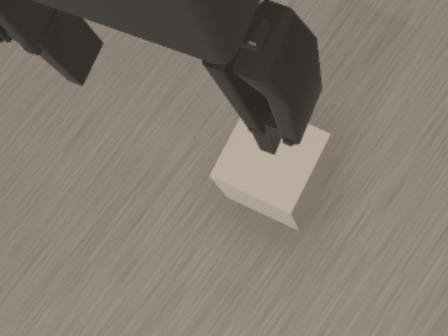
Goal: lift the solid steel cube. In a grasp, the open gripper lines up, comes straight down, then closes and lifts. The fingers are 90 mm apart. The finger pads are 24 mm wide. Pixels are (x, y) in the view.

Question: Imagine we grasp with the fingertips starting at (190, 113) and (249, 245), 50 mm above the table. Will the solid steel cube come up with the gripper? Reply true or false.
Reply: false
